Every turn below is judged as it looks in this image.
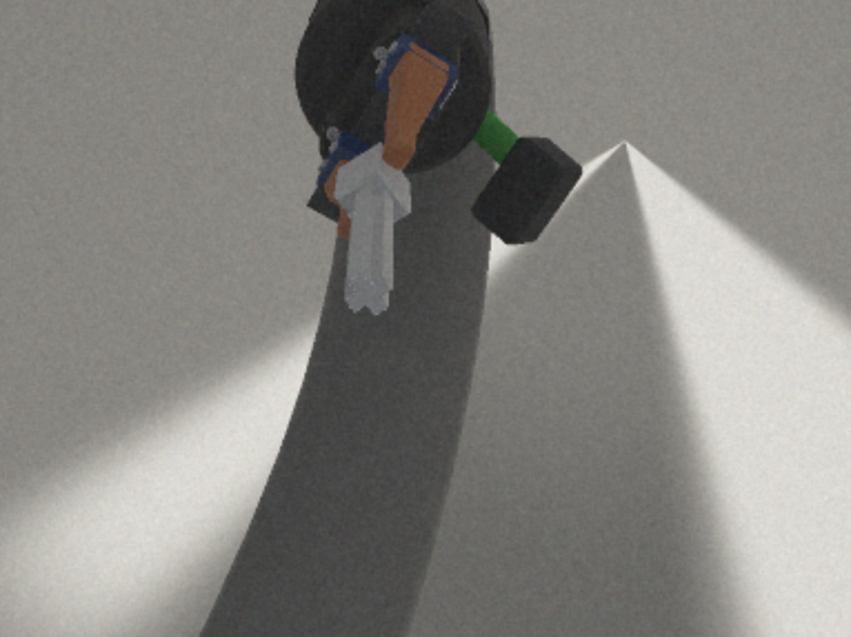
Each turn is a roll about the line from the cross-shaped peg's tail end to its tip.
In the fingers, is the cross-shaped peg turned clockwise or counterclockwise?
clockwise

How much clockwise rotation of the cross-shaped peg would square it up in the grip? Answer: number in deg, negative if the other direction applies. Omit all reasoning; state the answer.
-26
